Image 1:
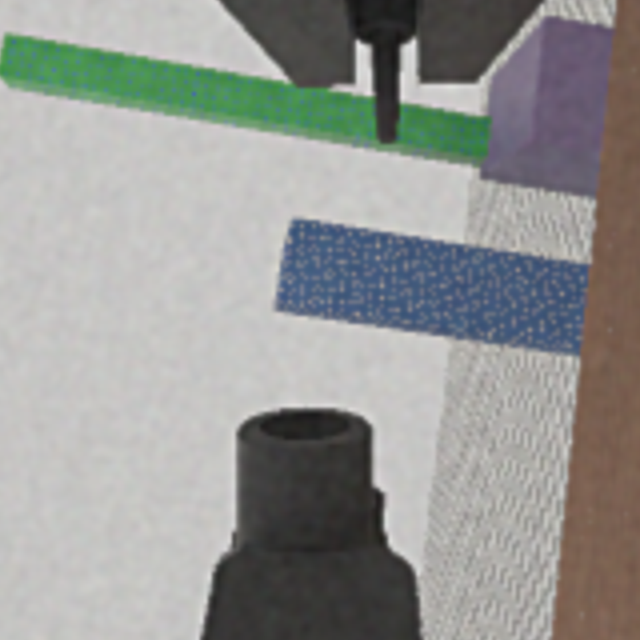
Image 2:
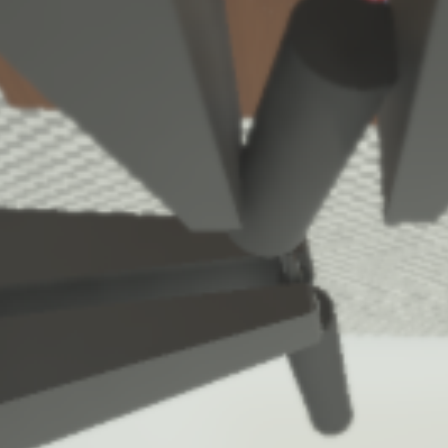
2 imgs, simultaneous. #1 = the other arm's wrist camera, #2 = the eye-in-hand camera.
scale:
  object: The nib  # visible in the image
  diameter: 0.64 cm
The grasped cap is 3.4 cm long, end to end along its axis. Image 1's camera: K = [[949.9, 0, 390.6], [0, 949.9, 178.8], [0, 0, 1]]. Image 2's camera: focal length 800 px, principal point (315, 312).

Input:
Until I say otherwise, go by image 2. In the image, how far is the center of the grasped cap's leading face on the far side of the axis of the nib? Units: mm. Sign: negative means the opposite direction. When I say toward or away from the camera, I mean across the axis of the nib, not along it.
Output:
-7.0
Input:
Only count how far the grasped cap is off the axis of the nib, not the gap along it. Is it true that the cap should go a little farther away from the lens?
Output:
Yes
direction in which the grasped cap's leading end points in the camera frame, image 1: [0.01, -1.00, -0.05]
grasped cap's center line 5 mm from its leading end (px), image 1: (305, 486)
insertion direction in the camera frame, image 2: [0.08, 0.36, 0.93]
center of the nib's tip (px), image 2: (286, 251)
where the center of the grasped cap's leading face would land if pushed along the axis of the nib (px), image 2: (287, 293)
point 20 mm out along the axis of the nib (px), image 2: (269, 187)
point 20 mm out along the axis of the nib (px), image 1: (392, 365)
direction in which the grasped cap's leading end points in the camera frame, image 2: [-0.28, 0.36, 0.89]
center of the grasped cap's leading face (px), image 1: (305, 425)
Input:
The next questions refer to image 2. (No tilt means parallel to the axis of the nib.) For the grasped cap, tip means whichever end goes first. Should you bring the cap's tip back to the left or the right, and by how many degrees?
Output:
The right, 20°
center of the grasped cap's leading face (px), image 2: (264, 218)
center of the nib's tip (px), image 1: (387, 140)
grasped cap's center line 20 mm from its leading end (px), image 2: (307, 127)
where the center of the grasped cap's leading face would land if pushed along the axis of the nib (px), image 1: (307, 138)
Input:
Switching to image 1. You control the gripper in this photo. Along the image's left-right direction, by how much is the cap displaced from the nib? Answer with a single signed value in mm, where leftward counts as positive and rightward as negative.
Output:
+7.2 mm
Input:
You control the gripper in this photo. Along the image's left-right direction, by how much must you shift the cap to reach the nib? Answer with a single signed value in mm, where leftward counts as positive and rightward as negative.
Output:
-7.2 mm
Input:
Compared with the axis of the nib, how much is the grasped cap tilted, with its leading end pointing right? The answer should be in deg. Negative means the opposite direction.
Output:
+1
